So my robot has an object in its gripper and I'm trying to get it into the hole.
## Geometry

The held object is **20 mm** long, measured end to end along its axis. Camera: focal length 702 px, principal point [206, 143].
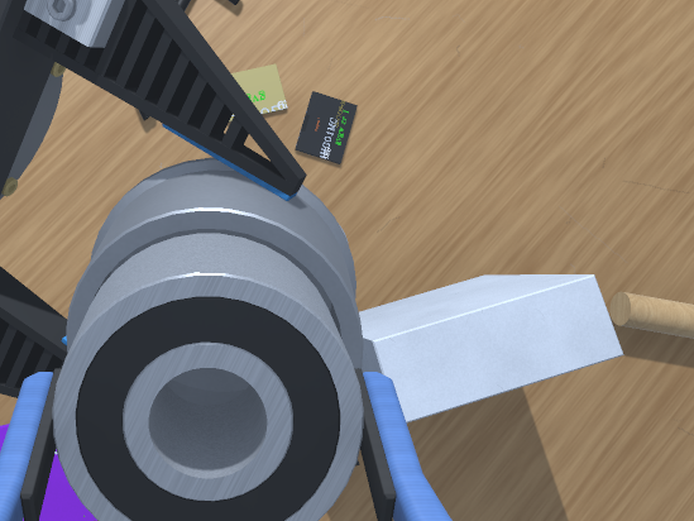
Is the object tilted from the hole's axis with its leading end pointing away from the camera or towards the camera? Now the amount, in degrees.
7° away

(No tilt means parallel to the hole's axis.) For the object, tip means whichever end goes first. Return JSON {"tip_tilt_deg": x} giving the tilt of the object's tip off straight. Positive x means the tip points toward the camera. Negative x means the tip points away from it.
{"tip_tilt_deg": -7}

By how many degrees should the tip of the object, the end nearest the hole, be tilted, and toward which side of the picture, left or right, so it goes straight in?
3° to the right

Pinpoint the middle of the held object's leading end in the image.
[208, 359]

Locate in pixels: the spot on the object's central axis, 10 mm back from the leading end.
[208, 388]

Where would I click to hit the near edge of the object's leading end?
[225, 234]

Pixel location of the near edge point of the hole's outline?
[229, 230]

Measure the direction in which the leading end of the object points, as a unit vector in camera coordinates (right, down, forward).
[0.01, -0.14, 0.99]

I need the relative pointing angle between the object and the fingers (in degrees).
17

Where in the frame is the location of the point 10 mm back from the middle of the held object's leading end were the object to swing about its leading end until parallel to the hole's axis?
[203, 396]

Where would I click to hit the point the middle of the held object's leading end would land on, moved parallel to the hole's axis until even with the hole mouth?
[209, 349]

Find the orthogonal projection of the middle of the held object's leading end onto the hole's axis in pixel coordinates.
[210, 359]
